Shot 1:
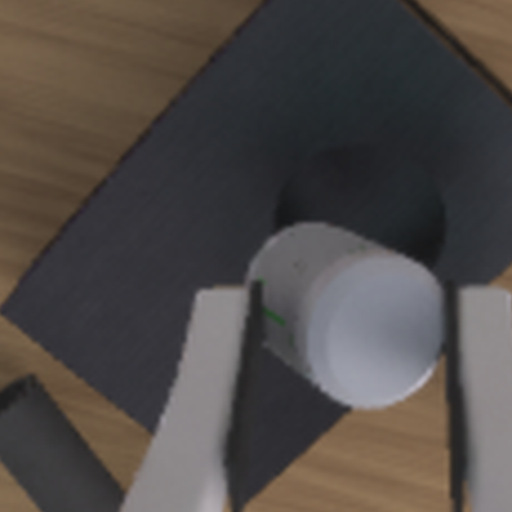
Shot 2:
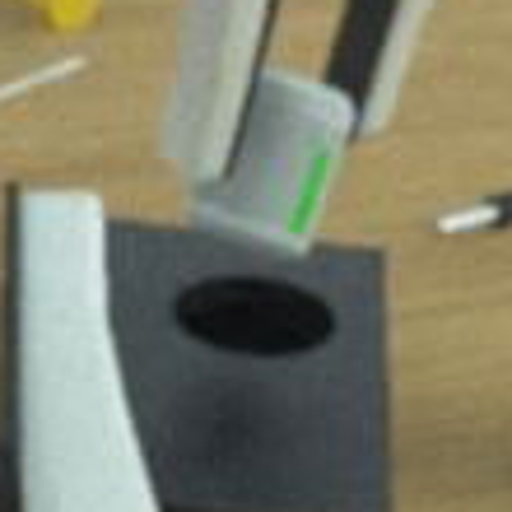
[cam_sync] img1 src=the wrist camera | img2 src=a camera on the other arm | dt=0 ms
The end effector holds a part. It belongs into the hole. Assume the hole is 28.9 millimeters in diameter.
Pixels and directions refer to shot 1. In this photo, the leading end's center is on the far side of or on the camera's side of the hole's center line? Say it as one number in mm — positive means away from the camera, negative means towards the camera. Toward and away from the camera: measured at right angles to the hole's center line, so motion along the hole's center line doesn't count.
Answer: 4.4
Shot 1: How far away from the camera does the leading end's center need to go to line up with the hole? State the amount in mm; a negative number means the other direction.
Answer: -4.4
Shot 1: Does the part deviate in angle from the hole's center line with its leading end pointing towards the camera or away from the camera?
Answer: Away
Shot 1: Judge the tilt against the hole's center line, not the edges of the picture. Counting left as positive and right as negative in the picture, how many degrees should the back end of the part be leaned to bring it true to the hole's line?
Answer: 26°
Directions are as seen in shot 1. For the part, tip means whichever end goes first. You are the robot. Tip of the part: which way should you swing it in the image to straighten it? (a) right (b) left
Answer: a
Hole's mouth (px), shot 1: [359, 226]
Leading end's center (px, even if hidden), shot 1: [303, 288]
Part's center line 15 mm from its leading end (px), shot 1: [345, 312]
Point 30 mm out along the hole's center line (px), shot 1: [353, 304]
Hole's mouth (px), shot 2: [254, 314]
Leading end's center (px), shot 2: [240, 242]
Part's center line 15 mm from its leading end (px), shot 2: [270, 155]
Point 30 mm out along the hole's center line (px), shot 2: [272, 155]
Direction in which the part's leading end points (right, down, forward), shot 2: [-0.33, 0.94, 0.05]
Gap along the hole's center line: 17.4 mm
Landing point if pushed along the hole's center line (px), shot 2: [230, 335]
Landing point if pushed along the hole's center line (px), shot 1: [311, 244]
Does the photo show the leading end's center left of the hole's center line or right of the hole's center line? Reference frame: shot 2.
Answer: Left
